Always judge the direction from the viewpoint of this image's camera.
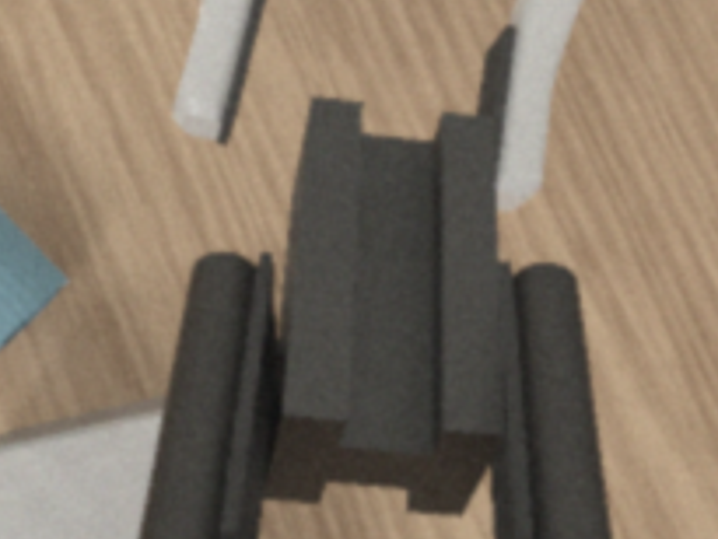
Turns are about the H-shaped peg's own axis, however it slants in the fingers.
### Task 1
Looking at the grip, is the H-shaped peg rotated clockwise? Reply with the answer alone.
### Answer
Yes

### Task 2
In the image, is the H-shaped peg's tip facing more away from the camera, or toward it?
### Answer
Away
